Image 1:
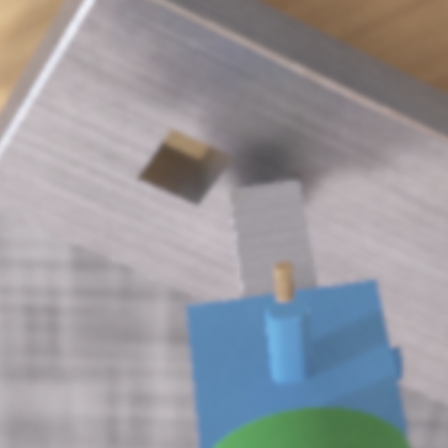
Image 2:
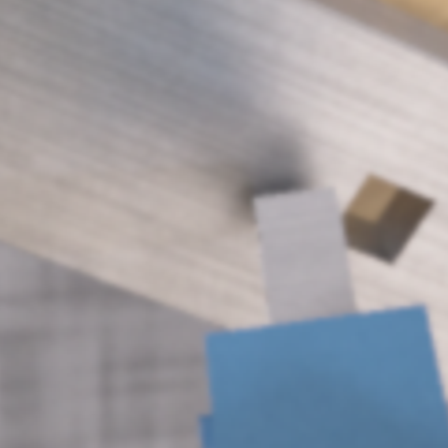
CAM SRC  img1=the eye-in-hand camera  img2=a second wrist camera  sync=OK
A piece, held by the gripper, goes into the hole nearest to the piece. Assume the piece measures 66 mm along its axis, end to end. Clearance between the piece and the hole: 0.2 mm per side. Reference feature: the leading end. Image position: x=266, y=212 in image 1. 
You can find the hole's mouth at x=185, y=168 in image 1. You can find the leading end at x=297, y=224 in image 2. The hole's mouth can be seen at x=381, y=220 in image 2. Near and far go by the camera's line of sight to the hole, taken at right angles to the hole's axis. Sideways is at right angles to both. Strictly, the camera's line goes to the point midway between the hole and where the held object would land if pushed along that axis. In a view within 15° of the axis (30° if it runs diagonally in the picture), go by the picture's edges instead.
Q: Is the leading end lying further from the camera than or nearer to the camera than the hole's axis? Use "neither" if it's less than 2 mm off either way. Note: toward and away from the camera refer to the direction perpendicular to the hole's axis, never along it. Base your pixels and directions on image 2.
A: nearer
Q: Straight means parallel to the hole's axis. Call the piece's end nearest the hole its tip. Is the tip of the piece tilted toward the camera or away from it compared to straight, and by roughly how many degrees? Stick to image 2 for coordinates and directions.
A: Toward the camera, 2°
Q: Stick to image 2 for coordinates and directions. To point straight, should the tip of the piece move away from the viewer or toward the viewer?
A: away
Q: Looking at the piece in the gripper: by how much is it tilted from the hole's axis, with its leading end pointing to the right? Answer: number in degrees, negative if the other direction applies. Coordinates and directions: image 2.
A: 6
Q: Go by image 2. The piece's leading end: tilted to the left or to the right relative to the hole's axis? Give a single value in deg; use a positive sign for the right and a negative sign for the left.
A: 6
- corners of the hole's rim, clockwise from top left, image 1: x=171, y=127, x=234, y=157, x=198, y=206, x=136, y=178
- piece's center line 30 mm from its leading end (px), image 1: x=298, y=426
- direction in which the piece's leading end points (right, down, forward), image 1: [0.00, -0.76, 0.65]
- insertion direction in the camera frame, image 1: [0.09, -0.80, 0.59]
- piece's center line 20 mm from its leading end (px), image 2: x=321, y=384
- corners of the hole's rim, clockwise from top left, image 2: x=369, y=171, x=437, y=201, x=392, y=266, x=325, y=239
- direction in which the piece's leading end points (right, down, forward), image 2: [0.00, -0.76, 0.65]
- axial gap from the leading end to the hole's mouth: 3.3 mm
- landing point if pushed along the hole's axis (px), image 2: x=289, y=202
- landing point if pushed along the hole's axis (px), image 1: x=266, y=189
